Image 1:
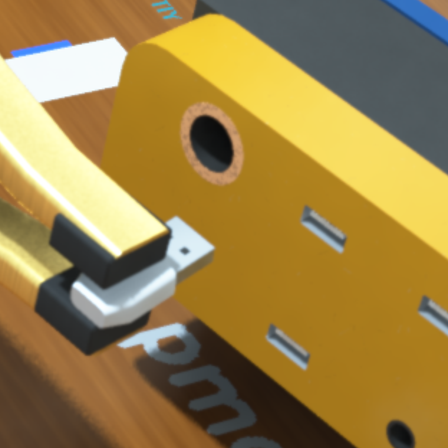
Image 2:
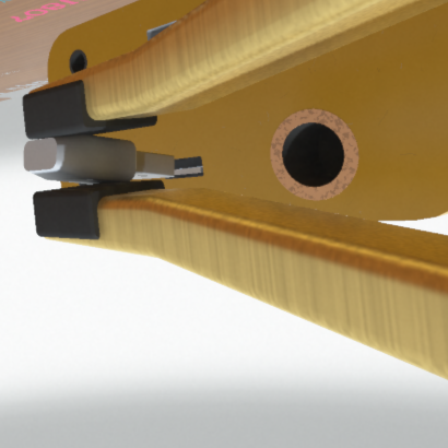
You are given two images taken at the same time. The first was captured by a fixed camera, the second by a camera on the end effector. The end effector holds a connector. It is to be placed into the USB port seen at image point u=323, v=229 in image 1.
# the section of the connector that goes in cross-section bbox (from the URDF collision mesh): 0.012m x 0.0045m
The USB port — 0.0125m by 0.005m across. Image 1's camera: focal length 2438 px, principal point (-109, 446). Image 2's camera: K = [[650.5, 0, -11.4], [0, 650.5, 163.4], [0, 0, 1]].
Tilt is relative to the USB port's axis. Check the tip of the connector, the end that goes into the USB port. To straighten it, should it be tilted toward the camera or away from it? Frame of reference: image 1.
Away from it
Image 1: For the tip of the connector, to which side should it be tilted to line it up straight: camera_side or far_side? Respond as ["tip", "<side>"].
["tip", "far_side"]
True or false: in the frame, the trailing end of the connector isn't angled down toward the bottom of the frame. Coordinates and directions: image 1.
False
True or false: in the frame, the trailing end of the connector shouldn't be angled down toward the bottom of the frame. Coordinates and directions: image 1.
True
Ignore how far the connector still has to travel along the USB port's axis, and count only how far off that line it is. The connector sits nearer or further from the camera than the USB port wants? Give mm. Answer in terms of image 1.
Further, 9 mm.
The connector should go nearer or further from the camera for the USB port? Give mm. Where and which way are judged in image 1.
Nearer, 9 mm.
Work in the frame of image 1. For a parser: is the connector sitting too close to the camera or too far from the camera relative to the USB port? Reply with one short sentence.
It is too far from the camera.
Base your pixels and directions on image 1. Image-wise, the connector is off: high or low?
High
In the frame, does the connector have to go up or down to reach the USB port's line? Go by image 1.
It has to go down in the frame.
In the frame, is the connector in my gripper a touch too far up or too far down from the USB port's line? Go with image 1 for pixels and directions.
up
